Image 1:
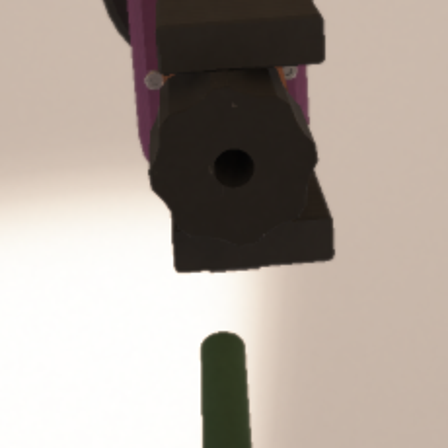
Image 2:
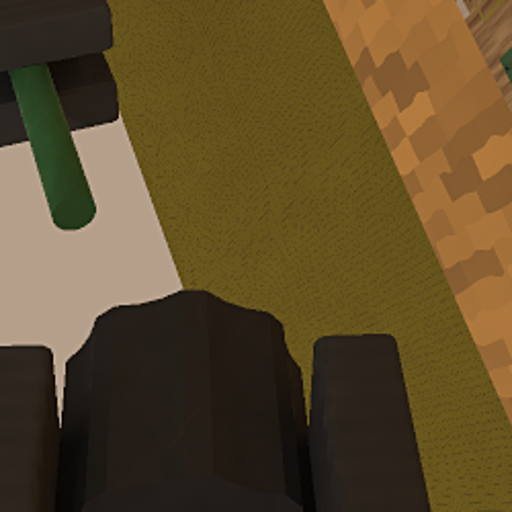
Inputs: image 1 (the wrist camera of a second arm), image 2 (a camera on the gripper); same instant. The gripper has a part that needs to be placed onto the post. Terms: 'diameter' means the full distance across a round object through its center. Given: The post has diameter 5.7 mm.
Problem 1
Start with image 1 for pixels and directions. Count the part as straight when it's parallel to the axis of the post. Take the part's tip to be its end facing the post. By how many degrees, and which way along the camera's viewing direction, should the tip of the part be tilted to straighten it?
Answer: 16.0° away from the camera

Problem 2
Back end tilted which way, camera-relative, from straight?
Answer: Away from the camera.

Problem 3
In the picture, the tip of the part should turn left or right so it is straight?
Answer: left

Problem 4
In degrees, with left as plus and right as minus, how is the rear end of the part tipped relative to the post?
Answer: +1.9°

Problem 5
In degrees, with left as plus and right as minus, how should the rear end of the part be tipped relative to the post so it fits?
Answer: -1.9°

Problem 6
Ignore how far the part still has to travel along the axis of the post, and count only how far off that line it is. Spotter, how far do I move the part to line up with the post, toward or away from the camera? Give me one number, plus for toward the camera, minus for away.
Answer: -5 mm

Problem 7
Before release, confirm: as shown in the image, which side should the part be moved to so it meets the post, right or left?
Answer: Left
